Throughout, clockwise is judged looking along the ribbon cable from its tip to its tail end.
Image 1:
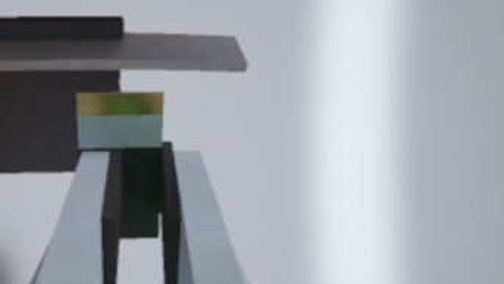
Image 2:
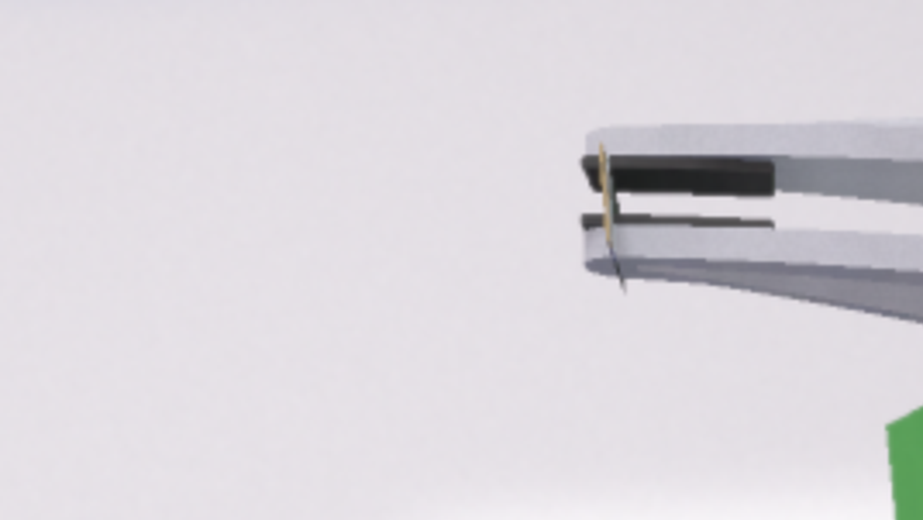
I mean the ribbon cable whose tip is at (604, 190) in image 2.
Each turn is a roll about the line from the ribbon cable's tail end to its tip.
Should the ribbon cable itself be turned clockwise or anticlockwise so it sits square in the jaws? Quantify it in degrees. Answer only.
5 deg clockwise
